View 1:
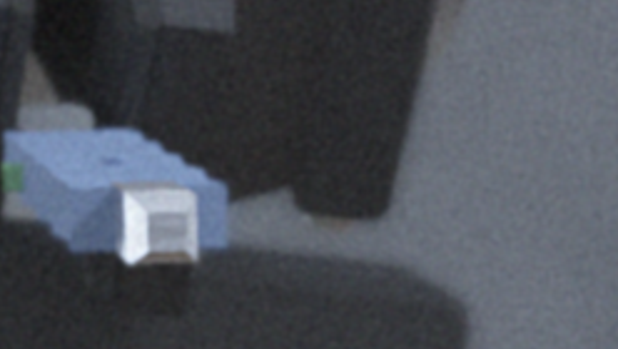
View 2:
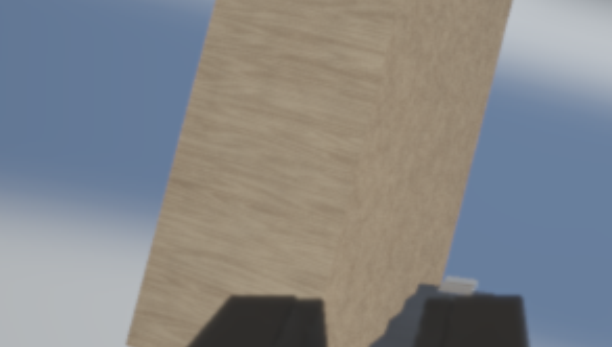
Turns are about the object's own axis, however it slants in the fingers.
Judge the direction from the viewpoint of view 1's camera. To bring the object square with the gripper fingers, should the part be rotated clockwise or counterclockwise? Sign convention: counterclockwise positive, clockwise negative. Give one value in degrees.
-8.0
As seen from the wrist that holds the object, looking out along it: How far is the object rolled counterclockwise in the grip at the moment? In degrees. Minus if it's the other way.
-8.0
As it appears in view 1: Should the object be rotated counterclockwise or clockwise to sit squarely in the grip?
Clockwise
